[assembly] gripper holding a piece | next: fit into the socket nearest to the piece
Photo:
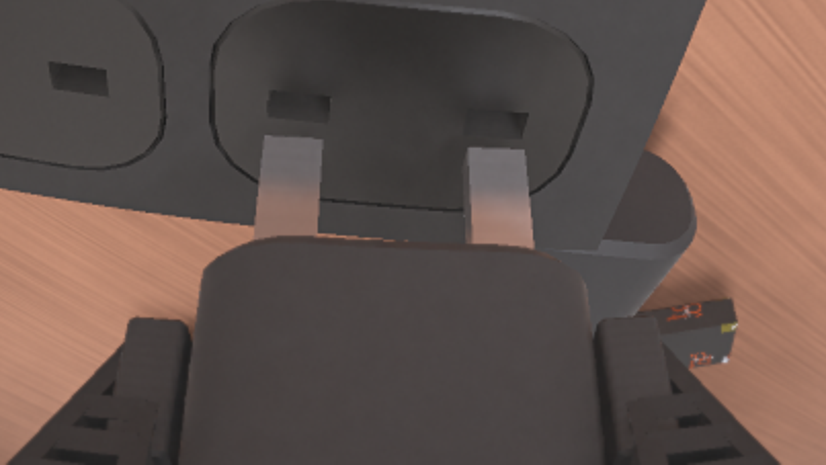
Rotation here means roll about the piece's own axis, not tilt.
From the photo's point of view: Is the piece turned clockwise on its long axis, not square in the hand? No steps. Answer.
yes
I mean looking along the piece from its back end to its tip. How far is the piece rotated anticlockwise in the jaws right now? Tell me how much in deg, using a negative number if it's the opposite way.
-5.4
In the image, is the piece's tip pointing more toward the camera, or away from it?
away
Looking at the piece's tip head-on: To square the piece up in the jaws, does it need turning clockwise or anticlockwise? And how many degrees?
5.4° clockwise
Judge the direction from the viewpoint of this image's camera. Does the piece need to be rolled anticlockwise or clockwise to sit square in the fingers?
anticlockwise
